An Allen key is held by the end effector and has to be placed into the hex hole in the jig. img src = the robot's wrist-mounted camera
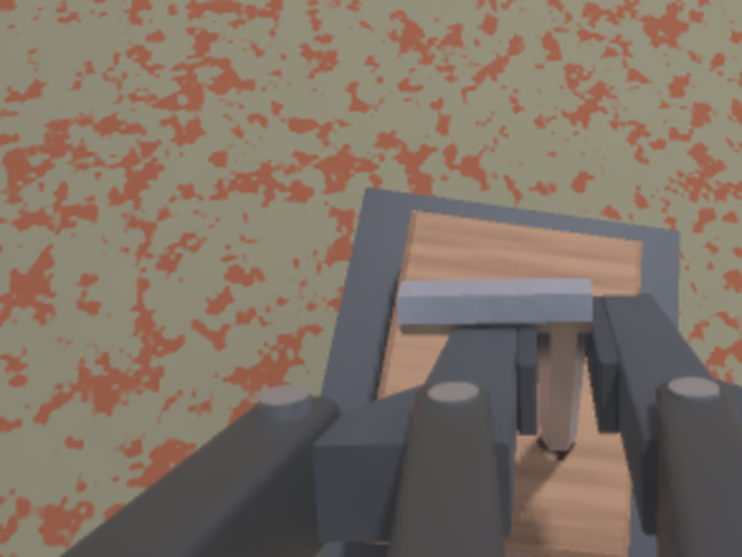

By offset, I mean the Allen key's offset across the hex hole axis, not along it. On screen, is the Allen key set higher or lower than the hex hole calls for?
higher

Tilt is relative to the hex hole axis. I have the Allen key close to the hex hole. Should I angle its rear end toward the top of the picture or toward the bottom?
Bottom

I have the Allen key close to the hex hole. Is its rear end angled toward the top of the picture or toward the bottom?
Top

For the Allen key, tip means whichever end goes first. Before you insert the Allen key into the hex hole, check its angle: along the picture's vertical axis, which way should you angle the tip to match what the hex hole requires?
Up

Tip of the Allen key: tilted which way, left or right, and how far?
7.3° to the right
